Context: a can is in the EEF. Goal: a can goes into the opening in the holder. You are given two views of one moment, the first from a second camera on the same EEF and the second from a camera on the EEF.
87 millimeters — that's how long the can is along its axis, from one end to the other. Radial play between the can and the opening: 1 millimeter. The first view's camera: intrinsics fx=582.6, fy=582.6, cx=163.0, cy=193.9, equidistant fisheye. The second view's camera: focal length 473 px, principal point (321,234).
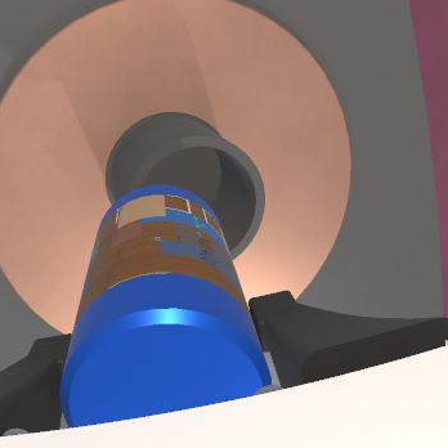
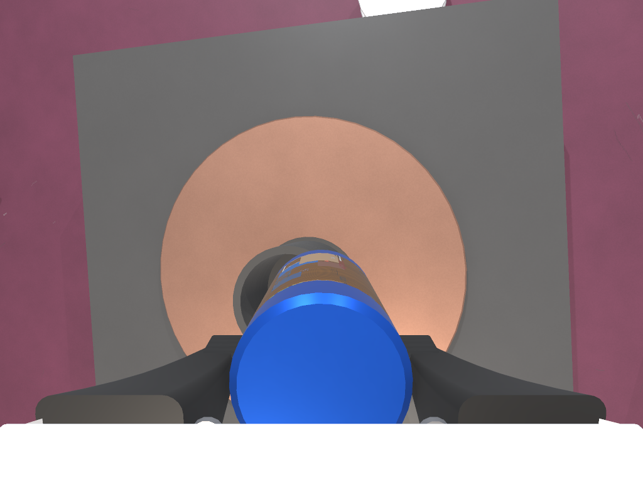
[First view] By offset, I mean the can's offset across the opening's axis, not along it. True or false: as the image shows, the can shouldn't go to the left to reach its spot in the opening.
True

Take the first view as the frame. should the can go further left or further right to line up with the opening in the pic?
further right

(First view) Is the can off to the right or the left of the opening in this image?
The left

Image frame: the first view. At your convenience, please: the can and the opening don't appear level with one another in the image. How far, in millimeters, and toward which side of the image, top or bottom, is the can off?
Toward the bottom, 7.8 mm

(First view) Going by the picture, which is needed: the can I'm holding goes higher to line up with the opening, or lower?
higher

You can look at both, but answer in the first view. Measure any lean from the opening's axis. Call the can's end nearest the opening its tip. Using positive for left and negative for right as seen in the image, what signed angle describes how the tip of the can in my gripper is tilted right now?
-10.6°
